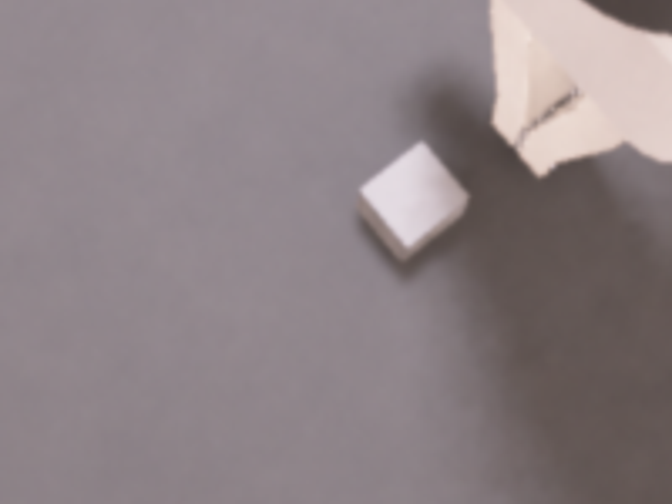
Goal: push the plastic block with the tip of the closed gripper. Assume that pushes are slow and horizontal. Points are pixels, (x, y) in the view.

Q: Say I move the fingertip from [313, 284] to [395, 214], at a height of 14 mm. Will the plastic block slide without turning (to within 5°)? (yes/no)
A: yes
